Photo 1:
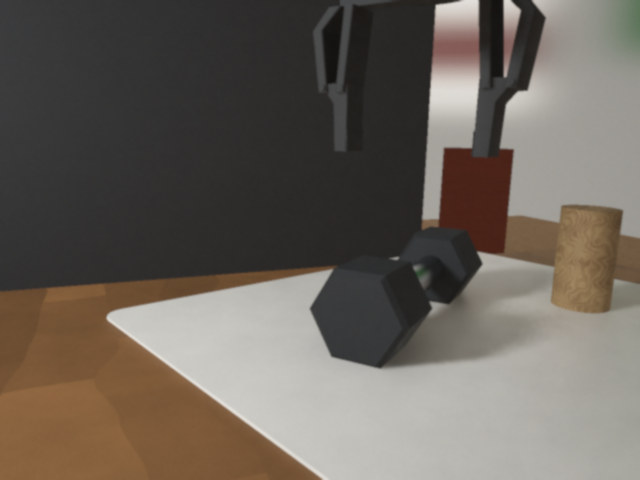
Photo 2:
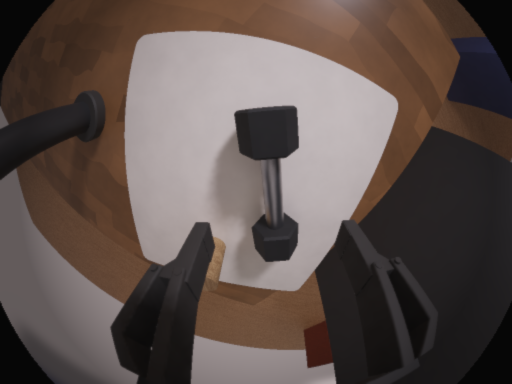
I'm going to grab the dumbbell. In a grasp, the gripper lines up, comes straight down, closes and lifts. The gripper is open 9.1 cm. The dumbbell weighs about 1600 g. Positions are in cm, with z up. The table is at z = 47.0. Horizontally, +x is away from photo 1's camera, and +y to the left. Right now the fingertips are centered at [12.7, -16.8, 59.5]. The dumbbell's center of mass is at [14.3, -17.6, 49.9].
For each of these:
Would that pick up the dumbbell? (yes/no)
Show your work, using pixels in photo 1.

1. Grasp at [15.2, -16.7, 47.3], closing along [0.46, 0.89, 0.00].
Open fingertips: [343, 301] and [454, 321]
Their height above the table: 0.3 cm
Way in: clear.
The fingers overlap it by 3.7 cm from their tips.
Width at the pads: 2.3 cm
Once gripped, the pads press on it head-on.
Weight: about 1600 g
Center of mass: [410, 282], 0.4 cm horizontally from the middle of where it's gripped
The pads can hold that.
Answer: yes
